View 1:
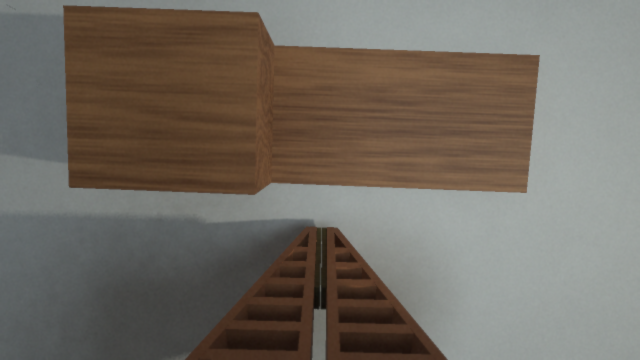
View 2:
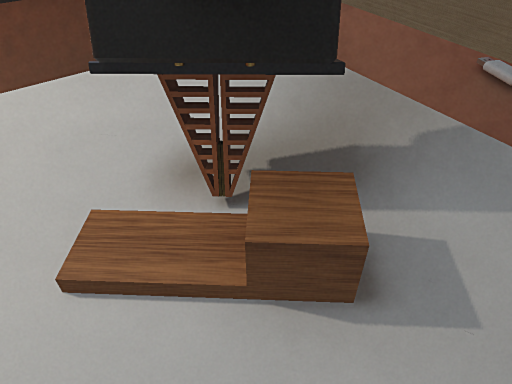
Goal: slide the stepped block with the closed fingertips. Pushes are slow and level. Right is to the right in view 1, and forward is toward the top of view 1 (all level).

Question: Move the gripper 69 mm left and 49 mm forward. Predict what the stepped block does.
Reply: It slides, and turns clockwise by about 20° (seen from above).

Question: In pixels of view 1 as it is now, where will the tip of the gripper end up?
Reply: [126, 102]
